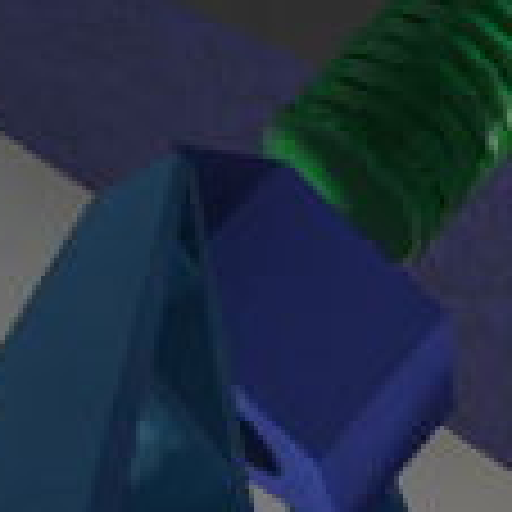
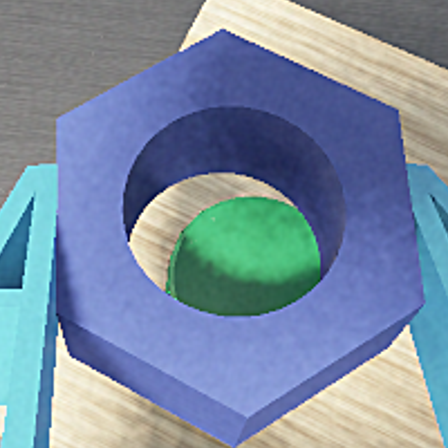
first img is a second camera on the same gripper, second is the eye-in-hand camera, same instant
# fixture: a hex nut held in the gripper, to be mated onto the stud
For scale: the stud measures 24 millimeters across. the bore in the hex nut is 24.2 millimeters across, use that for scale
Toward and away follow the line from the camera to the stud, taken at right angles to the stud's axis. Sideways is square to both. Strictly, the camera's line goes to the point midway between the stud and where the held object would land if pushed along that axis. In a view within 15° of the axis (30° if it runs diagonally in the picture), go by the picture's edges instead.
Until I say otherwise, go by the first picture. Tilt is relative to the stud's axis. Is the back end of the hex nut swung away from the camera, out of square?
Yes
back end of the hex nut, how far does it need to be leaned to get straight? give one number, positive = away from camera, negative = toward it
-2.4°
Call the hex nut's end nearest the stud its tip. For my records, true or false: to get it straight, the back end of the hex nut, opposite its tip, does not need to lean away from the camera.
True
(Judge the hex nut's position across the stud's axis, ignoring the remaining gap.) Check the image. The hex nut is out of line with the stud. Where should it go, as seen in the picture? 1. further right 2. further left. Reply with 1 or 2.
2
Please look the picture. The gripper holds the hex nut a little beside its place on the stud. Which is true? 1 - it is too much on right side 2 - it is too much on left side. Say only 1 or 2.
1
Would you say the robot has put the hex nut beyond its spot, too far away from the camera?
Yes
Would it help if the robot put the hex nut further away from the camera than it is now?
No
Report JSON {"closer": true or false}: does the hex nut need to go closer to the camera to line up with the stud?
{"closer": true}
